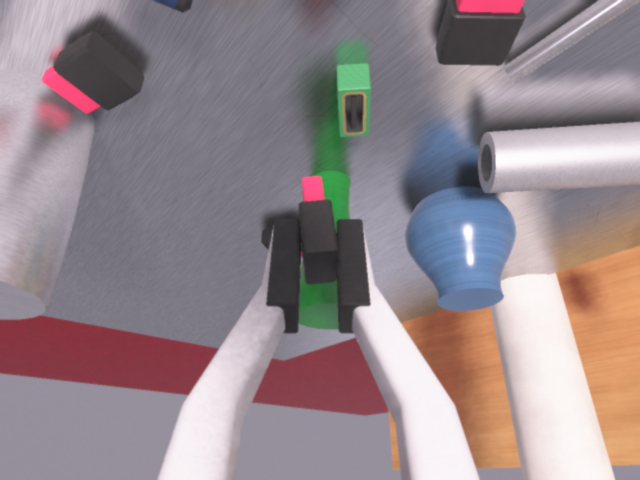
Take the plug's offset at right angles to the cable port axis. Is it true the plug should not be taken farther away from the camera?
No
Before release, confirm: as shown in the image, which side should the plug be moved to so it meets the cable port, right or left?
Right
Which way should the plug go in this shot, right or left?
It should go right.
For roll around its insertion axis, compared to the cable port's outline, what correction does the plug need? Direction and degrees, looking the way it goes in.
Counterclockwise 4°
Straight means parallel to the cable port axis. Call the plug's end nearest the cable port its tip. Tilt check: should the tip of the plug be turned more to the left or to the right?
right
